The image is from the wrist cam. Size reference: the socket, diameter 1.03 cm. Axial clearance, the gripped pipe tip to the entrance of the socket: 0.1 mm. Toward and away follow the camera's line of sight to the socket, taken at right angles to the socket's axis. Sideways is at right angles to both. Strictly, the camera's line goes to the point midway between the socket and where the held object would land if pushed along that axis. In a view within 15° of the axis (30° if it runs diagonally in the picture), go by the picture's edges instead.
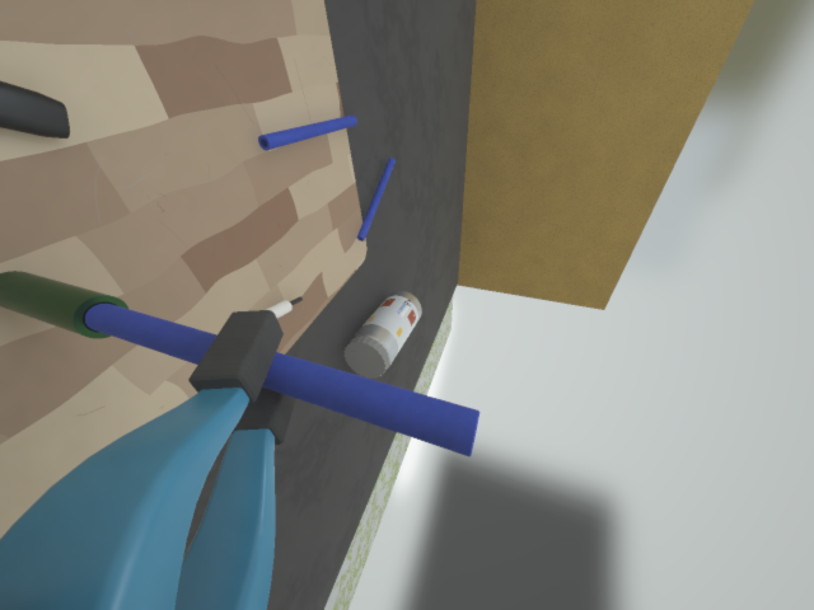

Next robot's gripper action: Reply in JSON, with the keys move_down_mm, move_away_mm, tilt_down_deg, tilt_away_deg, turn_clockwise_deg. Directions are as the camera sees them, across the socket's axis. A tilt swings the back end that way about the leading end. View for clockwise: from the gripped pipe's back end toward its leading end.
{"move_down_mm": 0.0, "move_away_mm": 0.0, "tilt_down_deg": 0, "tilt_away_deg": 0, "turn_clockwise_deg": 0}

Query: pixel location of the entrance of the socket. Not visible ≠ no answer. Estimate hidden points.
(103, 317)

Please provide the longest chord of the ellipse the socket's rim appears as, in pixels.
41 px

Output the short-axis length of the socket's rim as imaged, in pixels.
30 px

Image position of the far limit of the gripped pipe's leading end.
(118, 321)

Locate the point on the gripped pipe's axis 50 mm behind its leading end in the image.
(217, 352)

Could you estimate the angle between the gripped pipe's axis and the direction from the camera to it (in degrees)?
29 degrees

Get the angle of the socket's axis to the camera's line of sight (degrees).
29 degrees

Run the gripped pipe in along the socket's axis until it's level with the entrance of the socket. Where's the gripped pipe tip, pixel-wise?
(103, 317)

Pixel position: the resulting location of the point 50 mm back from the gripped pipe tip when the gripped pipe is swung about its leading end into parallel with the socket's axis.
(217, 352)
